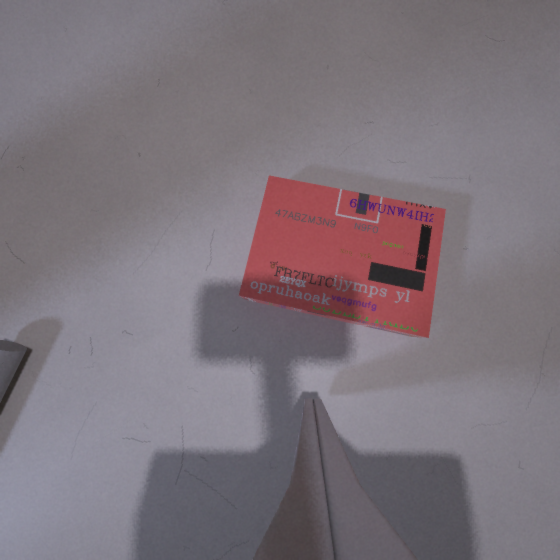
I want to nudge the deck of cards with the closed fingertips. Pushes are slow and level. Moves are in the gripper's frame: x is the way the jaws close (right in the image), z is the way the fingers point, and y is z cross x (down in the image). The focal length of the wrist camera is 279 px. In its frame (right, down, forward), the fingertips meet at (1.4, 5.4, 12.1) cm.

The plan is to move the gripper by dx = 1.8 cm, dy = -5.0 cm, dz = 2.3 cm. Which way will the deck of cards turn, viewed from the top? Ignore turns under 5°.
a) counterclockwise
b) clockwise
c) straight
a

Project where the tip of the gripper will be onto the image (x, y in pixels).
(348, 280)

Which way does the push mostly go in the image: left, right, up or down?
up

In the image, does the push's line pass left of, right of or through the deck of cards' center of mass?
Right of it
